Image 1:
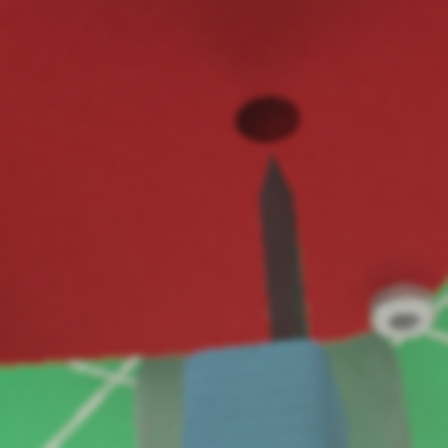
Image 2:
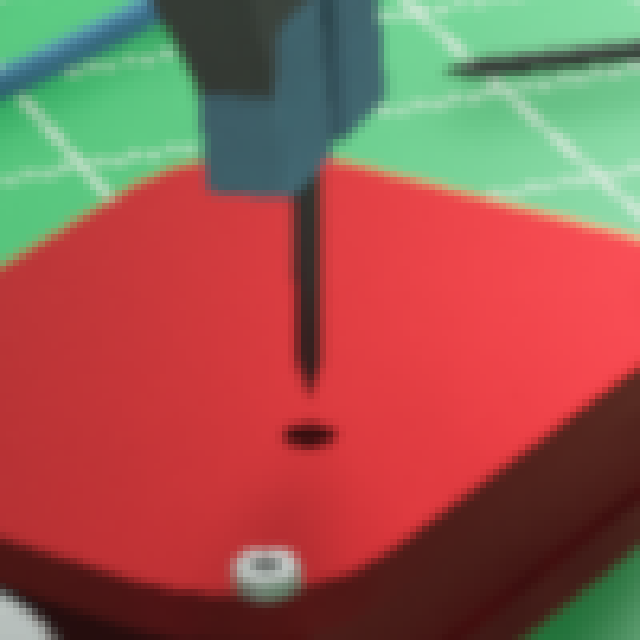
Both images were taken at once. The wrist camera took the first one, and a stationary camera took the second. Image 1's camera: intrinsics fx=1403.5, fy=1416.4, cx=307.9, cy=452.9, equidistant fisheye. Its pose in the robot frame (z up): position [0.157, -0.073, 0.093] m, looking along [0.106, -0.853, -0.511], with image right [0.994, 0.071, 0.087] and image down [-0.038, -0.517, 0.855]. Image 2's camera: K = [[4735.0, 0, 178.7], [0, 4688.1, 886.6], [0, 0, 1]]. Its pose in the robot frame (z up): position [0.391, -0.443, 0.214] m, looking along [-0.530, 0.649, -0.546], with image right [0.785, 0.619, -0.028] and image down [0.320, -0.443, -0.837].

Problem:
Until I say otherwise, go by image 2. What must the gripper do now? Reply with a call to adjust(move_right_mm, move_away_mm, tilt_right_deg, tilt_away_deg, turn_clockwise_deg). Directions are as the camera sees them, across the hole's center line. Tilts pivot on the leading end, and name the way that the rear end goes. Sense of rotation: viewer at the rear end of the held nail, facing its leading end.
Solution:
adjust(-0.1, 0.0, 0, 0, 0)
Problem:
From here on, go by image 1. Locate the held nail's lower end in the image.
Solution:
x=272, y=156
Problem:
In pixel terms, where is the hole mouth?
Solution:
x=267, y=119
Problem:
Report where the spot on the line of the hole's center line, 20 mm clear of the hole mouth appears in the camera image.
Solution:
x=289, y=340
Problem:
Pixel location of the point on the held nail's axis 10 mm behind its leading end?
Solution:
x=282, y=265
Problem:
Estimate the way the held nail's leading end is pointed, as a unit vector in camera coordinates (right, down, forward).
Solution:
[-0.09, -0.86, 0.51]
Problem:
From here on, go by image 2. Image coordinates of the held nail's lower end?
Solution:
x=309, y=397
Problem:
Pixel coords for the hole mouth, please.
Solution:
x=309, y=435
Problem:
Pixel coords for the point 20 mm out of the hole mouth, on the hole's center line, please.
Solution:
x=306, y=229
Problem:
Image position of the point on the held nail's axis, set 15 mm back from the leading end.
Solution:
x=307, y=242
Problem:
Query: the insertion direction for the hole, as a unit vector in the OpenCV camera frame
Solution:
[0.03, 0.84, 0.55]
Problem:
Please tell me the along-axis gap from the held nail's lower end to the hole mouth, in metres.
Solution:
0.0038 m
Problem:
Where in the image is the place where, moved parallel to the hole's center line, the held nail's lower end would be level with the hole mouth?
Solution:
x=310, y=435
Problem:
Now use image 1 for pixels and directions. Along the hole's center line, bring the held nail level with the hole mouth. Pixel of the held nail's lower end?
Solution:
x=268, y=119
